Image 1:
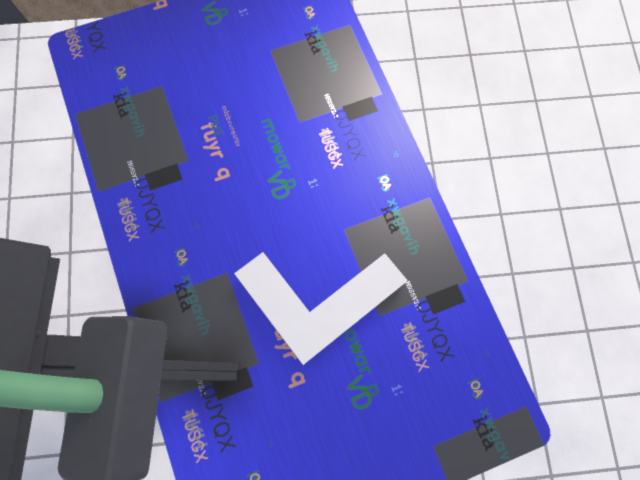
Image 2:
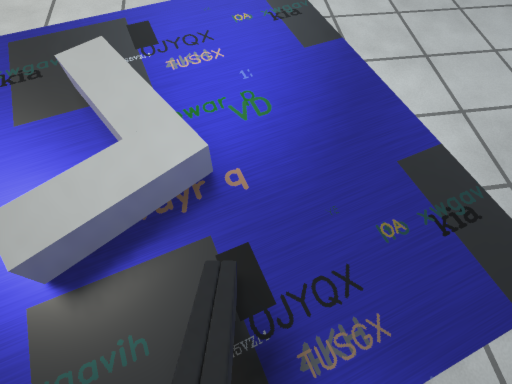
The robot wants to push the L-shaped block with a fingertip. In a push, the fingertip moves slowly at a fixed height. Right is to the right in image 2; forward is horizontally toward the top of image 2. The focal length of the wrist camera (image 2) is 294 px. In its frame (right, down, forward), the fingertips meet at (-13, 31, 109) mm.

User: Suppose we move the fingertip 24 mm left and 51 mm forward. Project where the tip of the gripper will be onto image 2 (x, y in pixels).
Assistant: (174, 161)

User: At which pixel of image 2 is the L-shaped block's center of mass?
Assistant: (116, 143)

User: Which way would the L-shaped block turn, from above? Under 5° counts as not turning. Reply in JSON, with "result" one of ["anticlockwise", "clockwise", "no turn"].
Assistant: {"result": "anticlockwise"}

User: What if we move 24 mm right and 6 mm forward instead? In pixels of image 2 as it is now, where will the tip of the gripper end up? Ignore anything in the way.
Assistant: (285, 260)

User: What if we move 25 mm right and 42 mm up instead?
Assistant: (308, 236)

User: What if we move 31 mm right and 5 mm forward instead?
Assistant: (304, 263)
